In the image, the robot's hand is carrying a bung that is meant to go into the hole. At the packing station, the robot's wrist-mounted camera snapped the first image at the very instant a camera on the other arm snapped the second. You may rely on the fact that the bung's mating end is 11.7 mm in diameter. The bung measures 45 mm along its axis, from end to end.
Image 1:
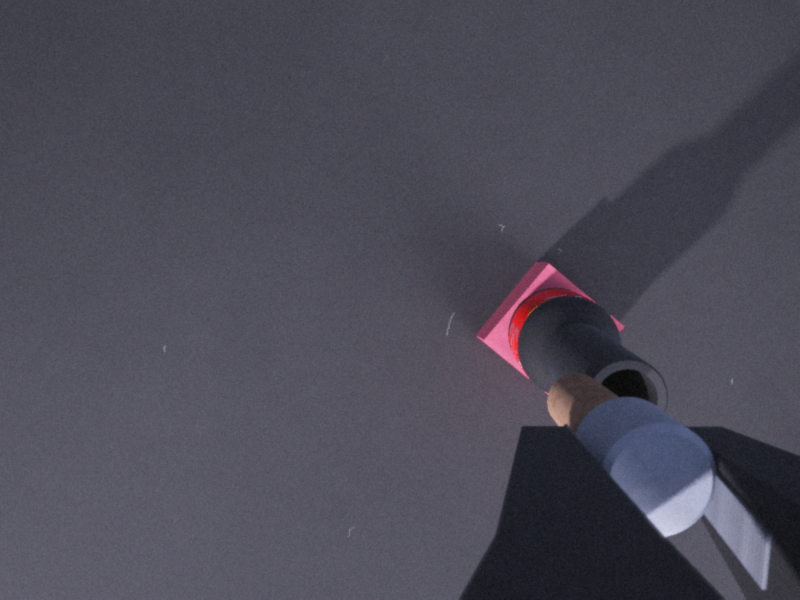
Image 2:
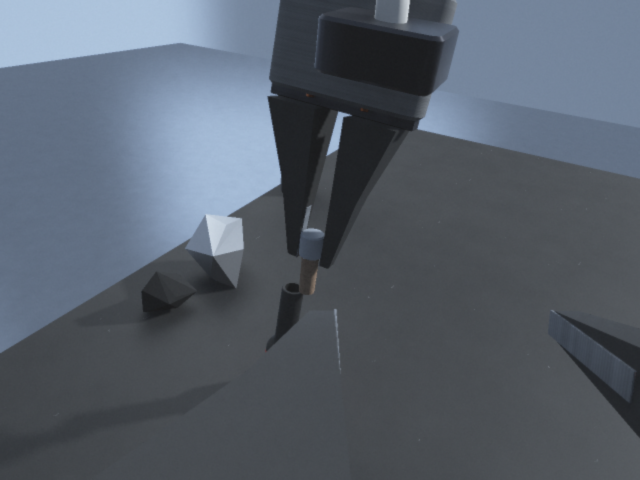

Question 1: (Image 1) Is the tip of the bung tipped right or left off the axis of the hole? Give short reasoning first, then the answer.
Tip at (575, 400)
30 mm back along its center line: (625, 448)
If it were straight, that would be at (614, 447)
The difference has a component of 10.8 px right
At about 6.49 px/mm, that's 10.8 / 6.49 = 1.7 mm
Its rear end leans asin(1.7 / 30) = 3° that way, so its tip points left
=> Left
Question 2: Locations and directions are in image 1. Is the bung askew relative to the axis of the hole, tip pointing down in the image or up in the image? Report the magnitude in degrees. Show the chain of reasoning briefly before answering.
Tip at (575, 400)
30 mm back along its center line: (625, 448)
If it were straight, that would be at (614, 447)
The difference has a component of 1.0 px down in the image
At about 6.29 px/mm, that's 1.0 / 6.29 = 0.2 mm
Its rear end leans asin(0.2 / 30) = 0° that way
=> 0°
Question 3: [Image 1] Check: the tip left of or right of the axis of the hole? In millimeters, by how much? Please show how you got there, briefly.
Tip at (575, 400), hole at (626, 399)
Gap along the axis ≈ 2.3 mm
Pushed straight in, it lands at (573, 398)
Its miss has a component of 53.9 px left
Scale that way ≈ 5.18 px/mm
Offset = 53.9 / 5.18 = 10.4 mm
=> 10.4 mm left
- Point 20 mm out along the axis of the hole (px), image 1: (658, 427)
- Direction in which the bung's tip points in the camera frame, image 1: [-0.04, -0.12, 0.99]
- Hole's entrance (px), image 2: (293, 287)
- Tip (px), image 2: (306, 290)
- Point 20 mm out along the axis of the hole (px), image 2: (297, 264)
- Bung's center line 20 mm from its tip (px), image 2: (309, 266)
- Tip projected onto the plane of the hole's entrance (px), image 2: (306, 293)
